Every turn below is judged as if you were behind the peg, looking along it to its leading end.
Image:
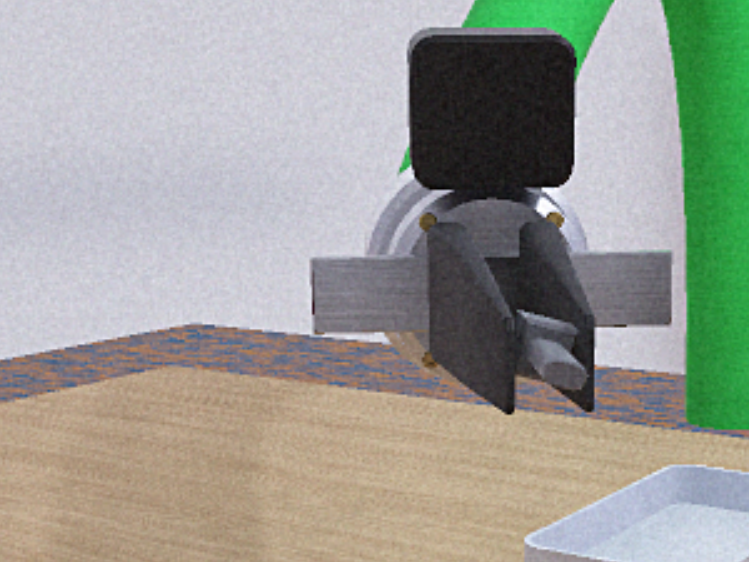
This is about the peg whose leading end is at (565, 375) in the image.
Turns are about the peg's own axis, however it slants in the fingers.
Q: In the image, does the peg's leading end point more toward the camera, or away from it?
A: toward
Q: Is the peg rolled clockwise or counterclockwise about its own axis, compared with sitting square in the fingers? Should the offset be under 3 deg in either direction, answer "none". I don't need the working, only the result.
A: counterclockwise
